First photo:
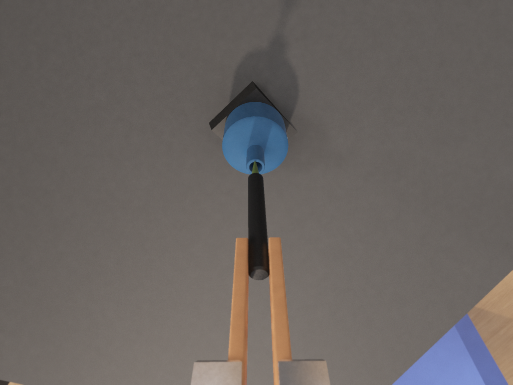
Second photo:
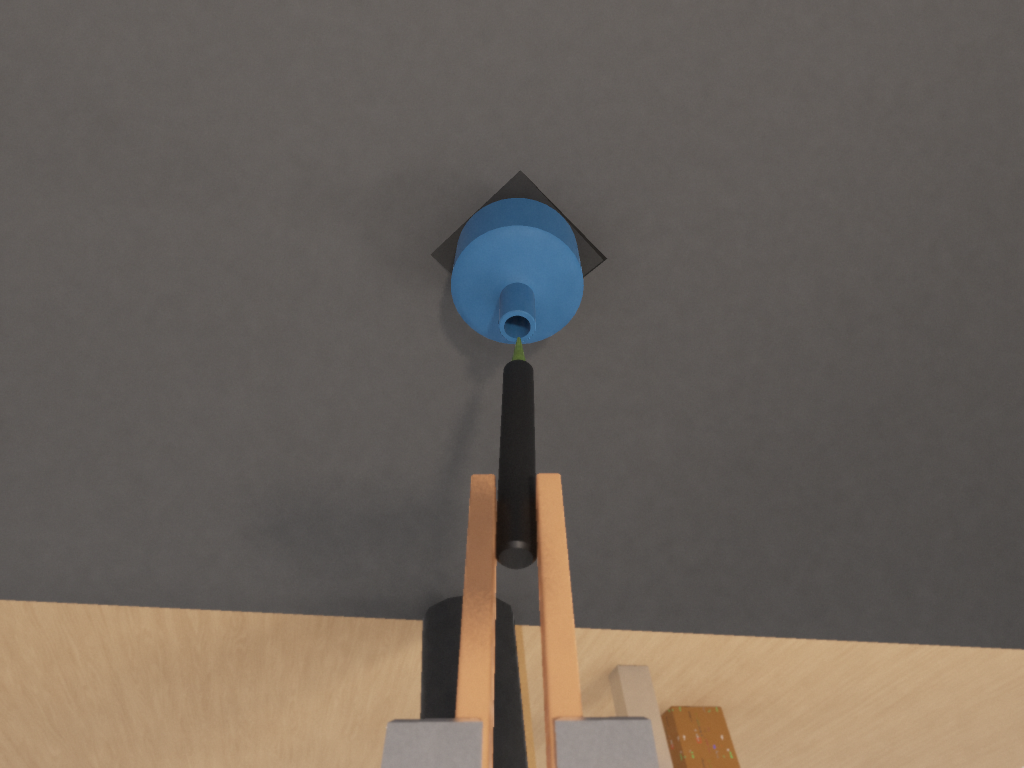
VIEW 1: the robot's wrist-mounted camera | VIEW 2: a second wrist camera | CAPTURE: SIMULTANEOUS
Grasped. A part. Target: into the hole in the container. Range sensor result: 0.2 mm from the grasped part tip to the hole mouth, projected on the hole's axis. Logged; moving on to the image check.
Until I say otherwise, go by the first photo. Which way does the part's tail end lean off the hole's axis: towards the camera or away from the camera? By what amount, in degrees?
0°

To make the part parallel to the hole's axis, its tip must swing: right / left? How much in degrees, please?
1° right

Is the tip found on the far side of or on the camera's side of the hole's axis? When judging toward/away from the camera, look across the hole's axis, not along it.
Camera's side

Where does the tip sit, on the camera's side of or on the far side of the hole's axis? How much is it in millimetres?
4.7 mm to the camera's side

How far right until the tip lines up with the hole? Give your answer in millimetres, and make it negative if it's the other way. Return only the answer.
+0.5

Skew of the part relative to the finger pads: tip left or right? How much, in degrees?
1° left
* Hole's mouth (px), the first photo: (255, 167)
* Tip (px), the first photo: (254, 161)
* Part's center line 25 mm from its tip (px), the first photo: (255, 183)
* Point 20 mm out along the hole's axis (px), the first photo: (256, 184)
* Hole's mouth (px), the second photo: (517, 327)
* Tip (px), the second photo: (518, 338)
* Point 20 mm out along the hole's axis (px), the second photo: (517, 359)
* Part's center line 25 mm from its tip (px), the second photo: (518, 379)
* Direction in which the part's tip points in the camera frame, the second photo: [0.02, -0.59, 0.80]
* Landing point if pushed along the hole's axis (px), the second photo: (518, 338)
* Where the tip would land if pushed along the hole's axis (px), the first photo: (254, 161)

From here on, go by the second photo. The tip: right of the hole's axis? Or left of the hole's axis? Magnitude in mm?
0.5 mm right

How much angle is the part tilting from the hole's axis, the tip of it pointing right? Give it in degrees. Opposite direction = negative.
+1
